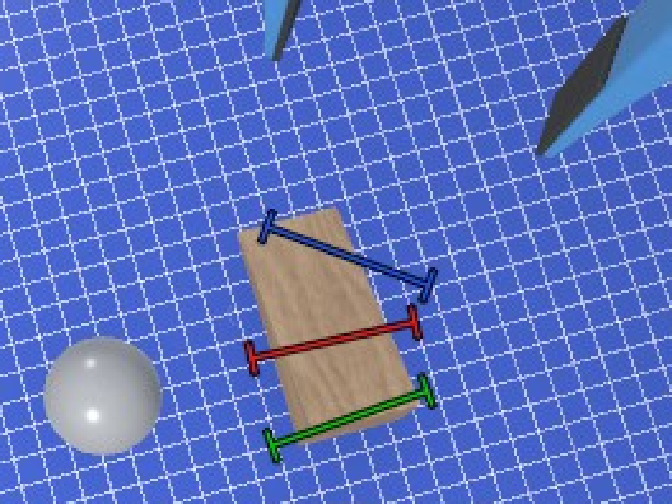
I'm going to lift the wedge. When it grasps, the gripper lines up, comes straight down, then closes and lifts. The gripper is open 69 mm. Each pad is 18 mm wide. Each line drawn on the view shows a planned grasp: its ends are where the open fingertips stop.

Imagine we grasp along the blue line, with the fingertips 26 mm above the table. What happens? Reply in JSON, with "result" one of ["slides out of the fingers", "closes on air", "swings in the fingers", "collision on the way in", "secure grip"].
{"result": "closes on air"}
